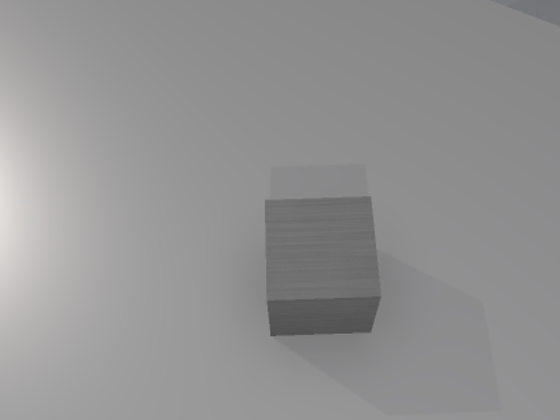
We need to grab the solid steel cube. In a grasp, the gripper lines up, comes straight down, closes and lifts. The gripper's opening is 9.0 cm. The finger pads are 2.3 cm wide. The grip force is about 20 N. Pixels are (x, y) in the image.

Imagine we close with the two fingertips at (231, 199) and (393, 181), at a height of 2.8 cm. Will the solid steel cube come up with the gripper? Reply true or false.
false
